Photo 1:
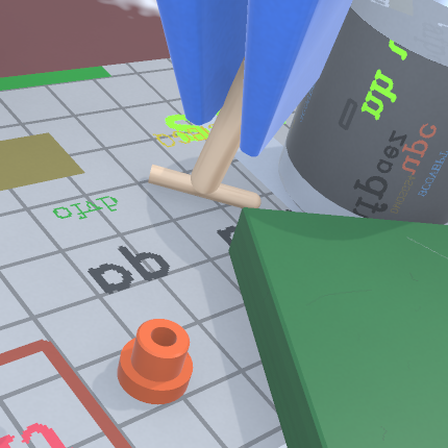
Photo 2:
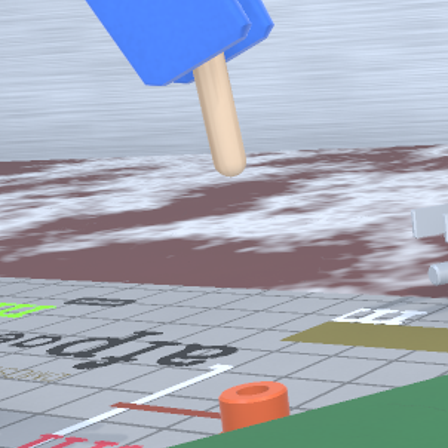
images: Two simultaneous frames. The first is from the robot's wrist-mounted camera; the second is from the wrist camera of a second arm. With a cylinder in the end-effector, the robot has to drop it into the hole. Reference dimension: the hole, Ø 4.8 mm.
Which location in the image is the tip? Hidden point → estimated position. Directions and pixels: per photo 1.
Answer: [200, 189]

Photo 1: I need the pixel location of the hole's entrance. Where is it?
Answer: [163, 336]

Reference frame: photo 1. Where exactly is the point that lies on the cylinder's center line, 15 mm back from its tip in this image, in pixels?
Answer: [239, 109]

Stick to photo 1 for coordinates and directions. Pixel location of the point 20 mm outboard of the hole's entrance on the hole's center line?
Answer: [186, 252]

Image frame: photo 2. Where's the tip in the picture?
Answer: [233, 176]

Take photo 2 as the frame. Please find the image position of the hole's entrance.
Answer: [252, 390]

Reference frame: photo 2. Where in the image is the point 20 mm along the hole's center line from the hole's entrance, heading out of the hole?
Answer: [236, 257]

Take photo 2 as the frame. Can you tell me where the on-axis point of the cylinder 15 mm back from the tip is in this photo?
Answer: [210, 71]

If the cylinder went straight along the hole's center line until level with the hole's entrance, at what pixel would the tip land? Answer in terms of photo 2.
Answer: [258, 388]

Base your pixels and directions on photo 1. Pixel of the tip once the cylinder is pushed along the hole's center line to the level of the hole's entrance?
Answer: [162, 332]

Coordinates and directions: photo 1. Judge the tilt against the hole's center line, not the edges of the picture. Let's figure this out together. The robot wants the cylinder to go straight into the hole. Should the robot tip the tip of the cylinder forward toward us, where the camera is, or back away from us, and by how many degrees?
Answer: Forward toward us, 5.4 degrees.

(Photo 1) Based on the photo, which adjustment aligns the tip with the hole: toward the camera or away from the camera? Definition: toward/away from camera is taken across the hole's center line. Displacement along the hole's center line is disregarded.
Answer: Toward

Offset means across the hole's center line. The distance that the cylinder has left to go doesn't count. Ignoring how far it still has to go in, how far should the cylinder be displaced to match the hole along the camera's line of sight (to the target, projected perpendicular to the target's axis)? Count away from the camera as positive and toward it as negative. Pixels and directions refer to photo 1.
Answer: -0.8 mm

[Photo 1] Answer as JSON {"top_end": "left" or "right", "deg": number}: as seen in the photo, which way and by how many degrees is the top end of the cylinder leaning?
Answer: {"top_end": "right", "deg": 8.4}

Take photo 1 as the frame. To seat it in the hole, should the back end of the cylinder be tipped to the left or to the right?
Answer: left

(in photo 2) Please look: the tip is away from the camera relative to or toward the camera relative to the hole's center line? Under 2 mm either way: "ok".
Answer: ok

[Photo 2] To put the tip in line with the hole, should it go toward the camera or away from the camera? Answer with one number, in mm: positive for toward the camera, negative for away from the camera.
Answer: 0.4
